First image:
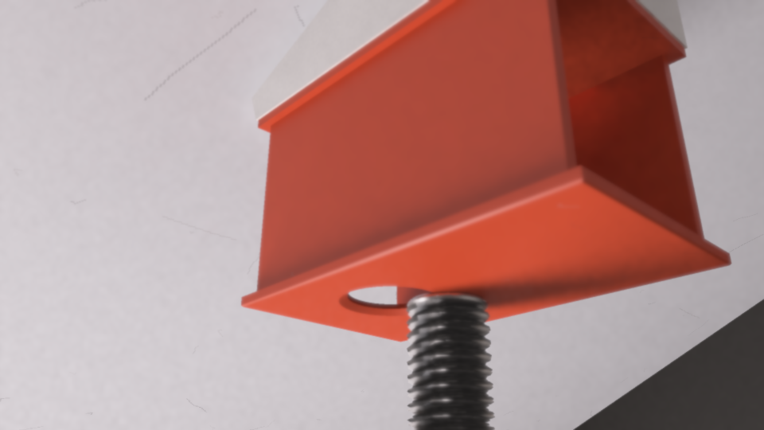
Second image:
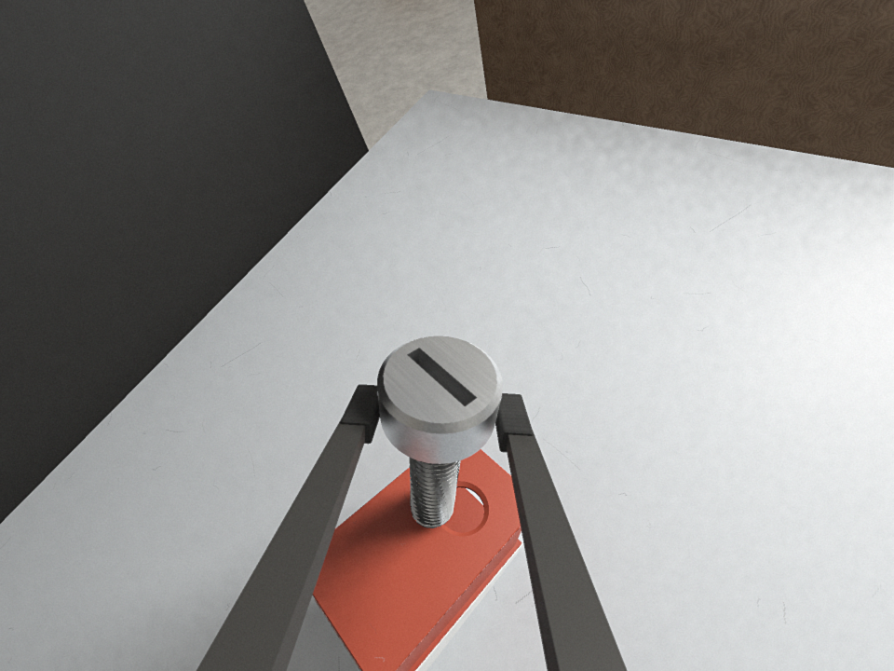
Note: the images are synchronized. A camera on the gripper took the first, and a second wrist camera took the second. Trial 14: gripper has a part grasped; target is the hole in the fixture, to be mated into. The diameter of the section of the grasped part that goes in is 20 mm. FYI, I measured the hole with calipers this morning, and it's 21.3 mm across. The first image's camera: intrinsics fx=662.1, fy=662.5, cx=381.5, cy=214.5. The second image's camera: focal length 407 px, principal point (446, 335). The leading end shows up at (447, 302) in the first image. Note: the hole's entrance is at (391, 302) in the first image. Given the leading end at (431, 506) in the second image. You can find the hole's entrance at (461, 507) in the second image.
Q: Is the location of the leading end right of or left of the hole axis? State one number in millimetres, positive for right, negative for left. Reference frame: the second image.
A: -13.4

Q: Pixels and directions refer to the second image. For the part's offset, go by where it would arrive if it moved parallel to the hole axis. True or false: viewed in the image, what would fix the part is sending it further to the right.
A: True

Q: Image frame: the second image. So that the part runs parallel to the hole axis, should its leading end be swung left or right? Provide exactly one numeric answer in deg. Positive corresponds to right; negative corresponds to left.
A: 0.4

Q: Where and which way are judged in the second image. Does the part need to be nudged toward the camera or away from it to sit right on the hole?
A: Away from it

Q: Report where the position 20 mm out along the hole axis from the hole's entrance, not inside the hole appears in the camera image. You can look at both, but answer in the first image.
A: (391, 387)

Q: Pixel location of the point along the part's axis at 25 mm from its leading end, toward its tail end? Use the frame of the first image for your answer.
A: (450, 410)

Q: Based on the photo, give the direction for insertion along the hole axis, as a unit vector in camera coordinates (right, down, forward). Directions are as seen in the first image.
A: [0.01, -0.92, 0.40]

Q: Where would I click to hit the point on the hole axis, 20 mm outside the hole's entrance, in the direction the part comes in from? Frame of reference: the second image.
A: (464, 487)

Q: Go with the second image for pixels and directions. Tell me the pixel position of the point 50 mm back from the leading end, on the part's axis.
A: (435, 448)

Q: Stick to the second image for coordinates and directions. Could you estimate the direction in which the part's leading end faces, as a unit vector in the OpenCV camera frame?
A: [-0.05, 0.72, 0.69]

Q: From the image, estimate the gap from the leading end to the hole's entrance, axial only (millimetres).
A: 0.2 mm

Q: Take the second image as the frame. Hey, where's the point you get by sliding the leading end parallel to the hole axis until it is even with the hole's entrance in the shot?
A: (431, 507)

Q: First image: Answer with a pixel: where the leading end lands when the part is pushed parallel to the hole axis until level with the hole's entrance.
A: (447, 301)

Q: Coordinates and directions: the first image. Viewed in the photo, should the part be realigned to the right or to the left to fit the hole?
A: Left

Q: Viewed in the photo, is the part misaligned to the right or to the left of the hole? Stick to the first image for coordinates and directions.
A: Right
